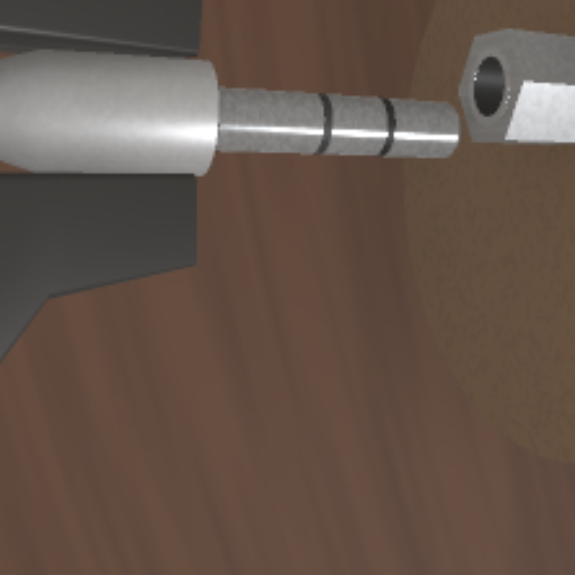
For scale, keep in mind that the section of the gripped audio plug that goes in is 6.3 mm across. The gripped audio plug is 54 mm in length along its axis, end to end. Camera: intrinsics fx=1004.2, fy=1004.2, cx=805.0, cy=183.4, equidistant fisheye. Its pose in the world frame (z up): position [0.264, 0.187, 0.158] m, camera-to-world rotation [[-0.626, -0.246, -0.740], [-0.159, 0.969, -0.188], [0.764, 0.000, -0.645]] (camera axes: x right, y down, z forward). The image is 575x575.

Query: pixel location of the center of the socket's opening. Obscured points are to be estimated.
[489, 86]

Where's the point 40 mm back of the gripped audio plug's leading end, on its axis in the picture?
[108, 113]

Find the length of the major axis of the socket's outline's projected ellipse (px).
60 px

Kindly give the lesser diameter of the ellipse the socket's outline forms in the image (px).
31 px

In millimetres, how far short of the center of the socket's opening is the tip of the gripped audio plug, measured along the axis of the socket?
2.1 mm

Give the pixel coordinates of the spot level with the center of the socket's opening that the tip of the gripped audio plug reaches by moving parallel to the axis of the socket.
[467, 131]

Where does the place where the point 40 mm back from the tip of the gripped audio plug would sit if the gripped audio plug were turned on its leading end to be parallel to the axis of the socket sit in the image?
[107, 118]

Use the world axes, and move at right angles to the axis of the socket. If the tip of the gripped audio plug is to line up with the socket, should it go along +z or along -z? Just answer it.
+z

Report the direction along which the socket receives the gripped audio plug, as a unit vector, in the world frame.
[-0.97, -0.24, 0.00]

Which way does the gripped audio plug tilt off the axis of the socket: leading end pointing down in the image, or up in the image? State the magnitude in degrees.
Down, 1°

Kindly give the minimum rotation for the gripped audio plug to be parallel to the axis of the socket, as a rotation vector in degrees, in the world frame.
[0, 1, 1]

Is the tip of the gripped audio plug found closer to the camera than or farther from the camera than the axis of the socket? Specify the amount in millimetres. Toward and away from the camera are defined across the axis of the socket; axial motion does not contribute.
Farther, 4.2 mm

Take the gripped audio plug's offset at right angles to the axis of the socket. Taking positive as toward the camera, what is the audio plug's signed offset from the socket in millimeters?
-4.2 mm

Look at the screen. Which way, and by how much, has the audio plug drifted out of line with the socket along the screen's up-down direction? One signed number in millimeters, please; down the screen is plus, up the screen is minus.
+5.3 mm

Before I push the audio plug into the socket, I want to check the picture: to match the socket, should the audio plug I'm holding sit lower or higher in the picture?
higher

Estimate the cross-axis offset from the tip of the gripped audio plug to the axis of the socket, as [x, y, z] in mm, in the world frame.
[1.2, -4.7, 4.6]
